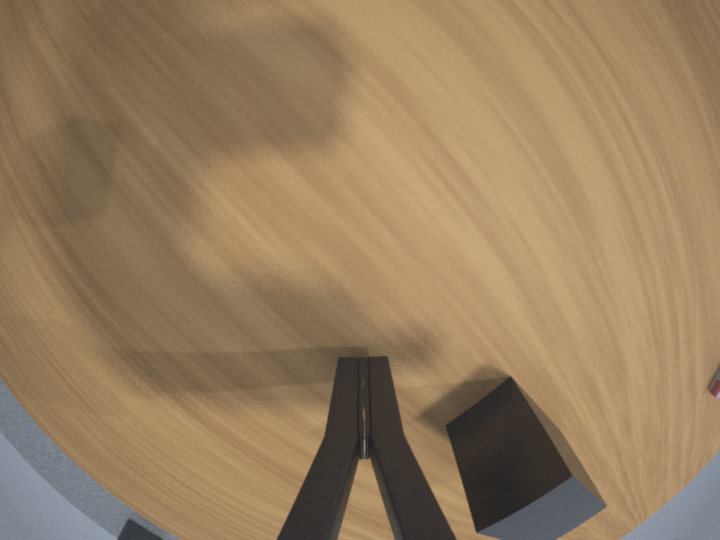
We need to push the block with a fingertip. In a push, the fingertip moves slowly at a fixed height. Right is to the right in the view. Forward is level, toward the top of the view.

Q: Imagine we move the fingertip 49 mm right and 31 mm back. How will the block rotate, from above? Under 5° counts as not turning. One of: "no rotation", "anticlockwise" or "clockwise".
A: no rotation

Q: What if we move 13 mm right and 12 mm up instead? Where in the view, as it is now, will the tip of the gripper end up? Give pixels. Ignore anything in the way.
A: (406, 393)

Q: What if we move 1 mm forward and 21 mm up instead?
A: (364, 412)
